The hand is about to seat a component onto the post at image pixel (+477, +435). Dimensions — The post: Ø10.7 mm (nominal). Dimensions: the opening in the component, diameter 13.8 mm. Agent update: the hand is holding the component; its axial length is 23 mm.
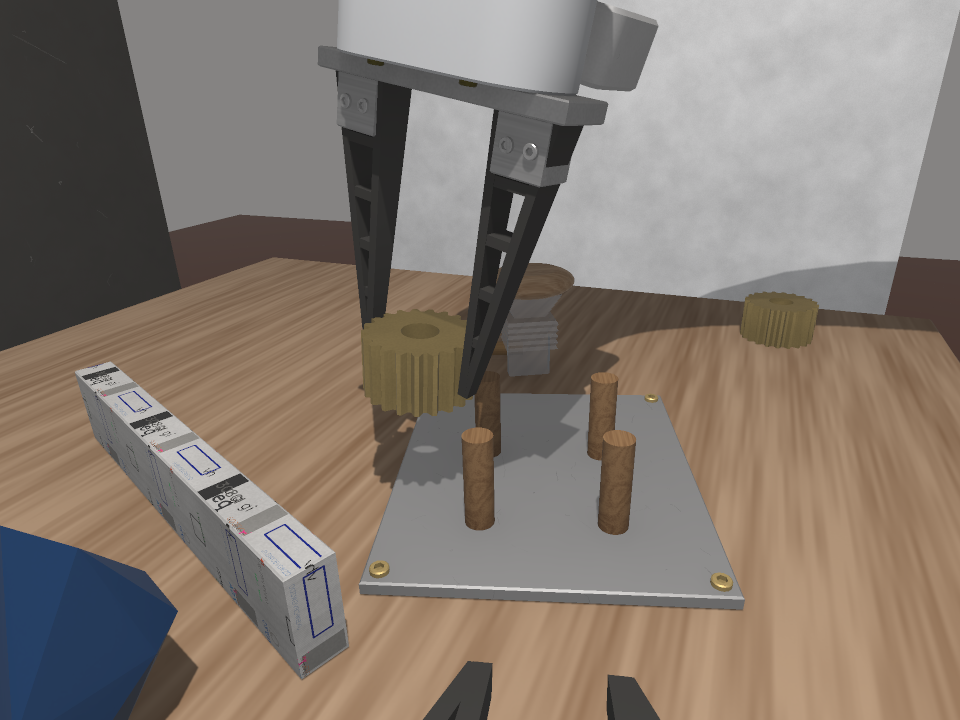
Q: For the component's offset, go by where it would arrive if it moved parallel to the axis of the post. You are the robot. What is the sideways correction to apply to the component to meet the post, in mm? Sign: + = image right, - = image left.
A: +19 mm
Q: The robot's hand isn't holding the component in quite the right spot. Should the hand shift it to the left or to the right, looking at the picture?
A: It should shift it to the right.
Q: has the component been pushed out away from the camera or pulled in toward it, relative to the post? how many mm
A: pushed out away from the camera, 29 mm
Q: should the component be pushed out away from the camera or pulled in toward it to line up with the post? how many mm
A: pulled in toward the camera, 29 mm
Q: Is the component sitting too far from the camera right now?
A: Yes
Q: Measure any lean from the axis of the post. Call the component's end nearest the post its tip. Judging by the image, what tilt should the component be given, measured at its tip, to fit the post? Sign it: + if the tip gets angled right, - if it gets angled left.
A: 4°
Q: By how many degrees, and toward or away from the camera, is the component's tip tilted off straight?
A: 4 degrees, away from the camera.
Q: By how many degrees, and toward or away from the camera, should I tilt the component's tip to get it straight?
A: 4 degrees, toward the camera.
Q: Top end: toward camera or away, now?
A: toward
